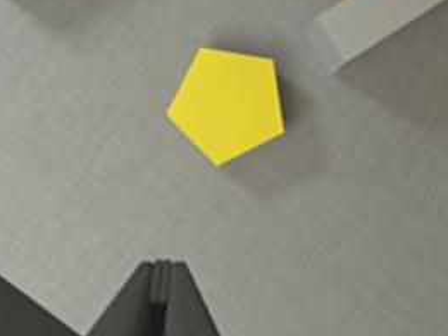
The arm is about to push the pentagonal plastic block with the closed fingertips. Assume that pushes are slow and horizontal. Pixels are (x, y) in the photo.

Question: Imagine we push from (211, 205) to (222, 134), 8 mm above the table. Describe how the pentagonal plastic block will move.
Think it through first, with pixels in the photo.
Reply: In the photo, it goes mostly up.
The center of mass is at (227, 105).
The push's line passes through the center of mass.
Pushing up, through the center of mass, slides it with almost no turn.
Answer: It slides along with almost no turn.
